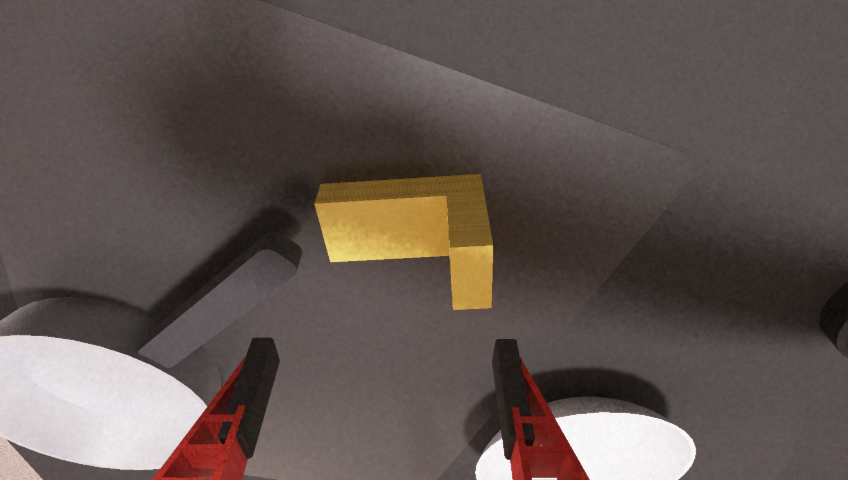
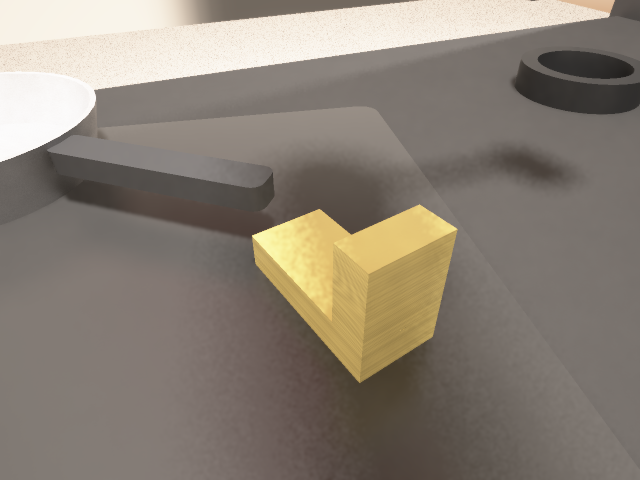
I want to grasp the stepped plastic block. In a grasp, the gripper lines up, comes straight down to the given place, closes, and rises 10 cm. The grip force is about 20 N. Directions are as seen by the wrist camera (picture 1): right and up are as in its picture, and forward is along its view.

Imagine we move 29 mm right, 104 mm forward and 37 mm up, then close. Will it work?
Yes.

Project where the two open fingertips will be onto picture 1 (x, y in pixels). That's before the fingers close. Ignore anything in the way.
(400, 228) and (520, 229)

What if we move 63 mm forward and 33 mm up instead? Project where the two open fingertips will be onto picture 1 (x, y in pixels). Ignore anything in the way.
(324, 234) and (471, 235)

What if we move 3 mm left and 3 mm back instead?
(263, 351) and (484, 352)

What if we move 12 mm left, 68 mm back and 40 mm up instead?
(37, 170) and (481, 174)

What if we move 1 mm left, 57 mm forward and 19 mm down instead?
(319, 363) and (469, 364)

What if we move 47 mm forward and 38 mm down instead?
(315, 419) and (475, 420)

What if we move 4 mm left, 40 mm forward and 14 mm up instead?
(302, 286) and (467, 287)

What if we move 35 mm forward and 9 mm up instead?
(307, 301) and (478, 302)

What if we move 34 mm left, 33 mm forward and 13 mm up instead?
(210, 290) and (383, 291)
